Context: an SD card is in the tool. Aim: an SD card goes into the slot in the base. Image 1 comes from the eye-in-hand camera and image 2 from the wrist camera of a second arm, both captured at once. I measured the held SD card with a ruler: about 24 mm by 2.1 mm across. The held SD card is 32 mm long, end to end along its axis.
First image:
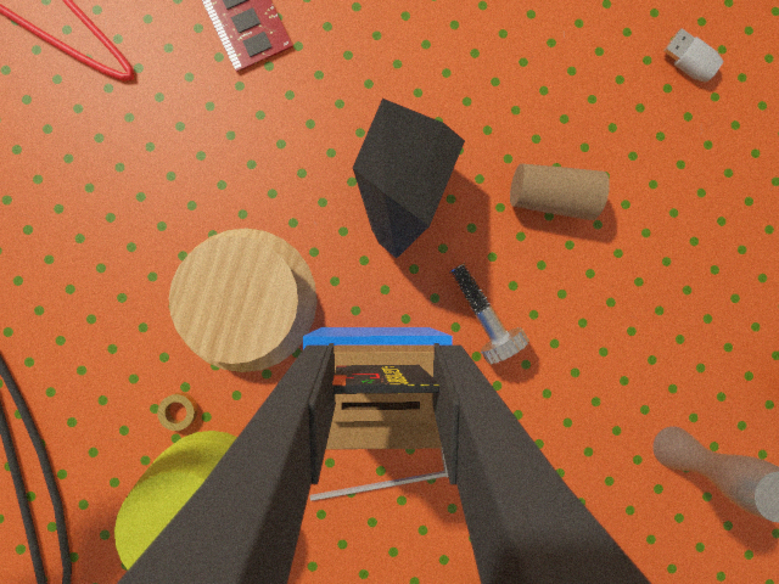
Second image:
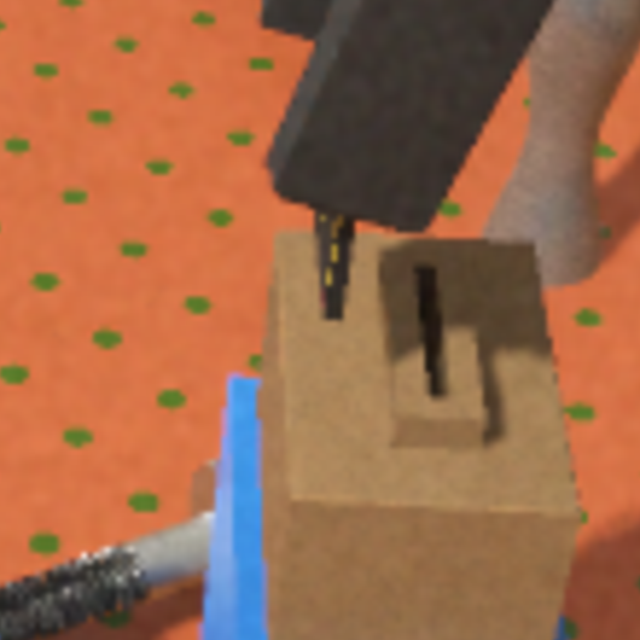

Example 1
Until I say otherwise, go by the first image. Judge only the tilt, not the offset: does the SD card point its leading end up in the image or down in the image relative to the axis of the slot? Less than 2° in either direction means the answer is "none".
none
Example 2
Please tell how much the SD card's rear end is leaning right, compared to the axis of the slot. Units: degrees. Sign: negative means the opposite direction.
+2
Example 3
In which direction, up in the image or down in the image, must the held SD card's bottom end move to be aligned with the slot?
Down
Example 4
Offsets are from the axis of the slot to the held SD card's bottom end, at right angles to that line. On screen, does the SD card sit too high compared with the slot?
Yes
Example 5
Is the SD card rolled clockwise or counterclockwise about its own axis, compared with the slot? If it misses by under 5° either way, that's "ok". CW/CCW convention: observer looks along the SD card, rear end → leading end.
ok
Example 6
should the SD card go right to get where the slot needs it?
yes
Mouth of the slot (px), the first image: x=380, y=405
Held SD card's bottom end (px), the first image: x=378, y=368
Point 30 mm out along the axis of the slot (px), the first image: x=383, y=432
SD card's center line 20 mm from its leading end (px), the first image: x=382, y=379
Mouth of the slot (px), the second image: x=432, y=329
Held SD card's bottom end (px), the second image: x=326, y=259
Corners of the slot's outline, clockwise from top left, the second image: x=413, y=265, x=434, y=266, x=451, y=398, x=429, y=397
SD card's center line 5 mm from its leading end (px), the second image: x=331, y=220
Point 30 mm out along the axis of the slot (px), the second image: x=470, y=101
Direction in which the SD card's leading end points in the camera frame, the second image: [-0.06, 0.78, 0.62]
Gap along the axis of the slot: 9.6 mm
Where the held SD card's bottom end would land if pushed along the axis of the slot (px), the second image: x=317, y=329
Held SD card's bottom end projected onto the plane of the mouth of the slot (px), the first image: x=377, y=364
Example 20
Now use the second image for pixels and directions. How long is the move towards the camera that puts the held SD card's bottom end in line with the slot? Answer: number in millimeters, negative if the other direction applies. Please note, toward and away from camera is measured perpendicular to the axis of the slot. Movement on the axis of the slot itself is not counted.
-2.9
